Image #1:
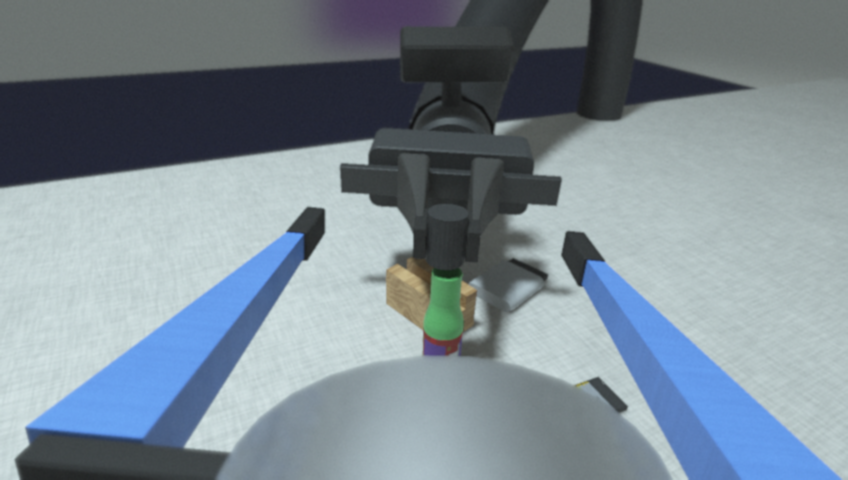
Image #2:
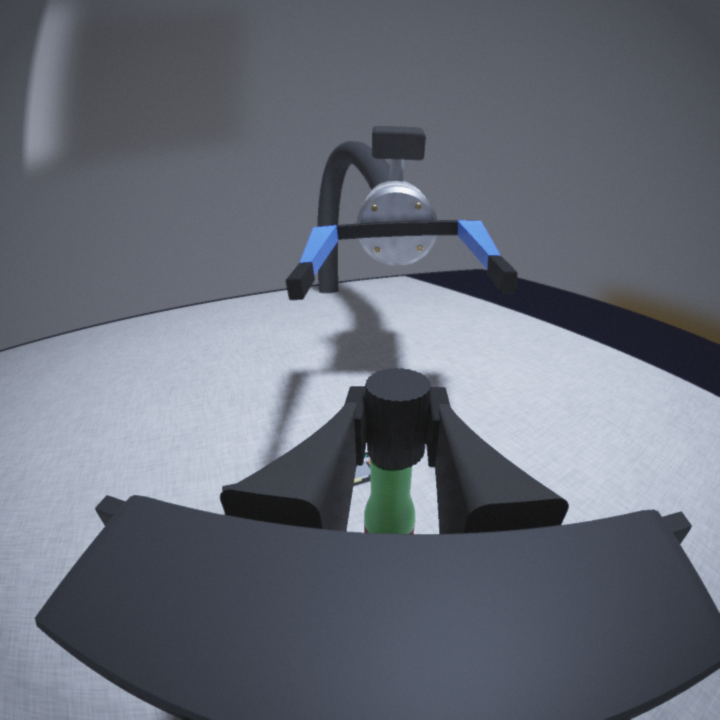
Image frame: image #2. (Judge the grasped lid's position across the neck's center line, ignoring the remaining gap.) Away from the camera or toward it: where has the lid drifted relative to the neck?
Toward it
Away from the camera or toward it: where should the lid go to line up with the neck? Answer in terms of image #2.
Away from it
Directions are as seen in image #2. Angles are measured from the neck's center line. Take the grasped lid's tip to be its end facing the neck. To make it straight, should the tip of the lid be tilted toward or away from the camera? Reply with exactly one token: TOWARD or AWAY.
TOWARD
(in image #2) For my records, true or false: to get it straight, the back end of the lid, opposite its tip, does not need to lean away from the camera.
False
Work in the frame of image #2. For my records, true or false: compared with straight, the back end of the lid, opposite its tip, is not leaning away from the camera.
True
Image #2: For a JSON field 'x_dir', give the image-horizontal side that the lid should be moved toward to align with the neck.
left
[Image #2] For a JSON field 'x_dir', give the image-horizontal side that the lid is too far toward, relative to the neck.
right
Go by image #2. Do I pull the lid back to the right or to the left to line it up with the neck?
left
